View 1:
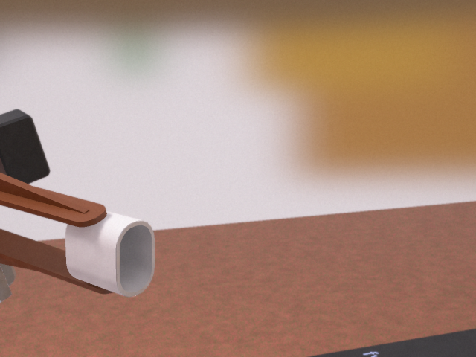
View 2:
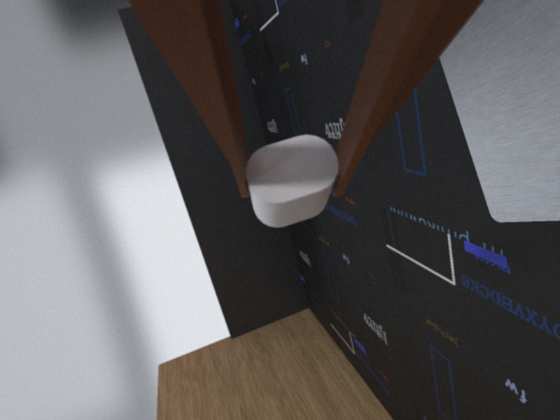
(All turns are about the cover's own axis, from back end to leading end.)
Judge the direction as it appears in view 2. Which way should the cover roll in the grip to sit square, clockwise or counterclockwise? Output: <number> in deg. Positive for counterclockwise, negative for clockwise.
-19
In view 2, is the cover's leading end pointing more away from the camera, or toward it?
Away
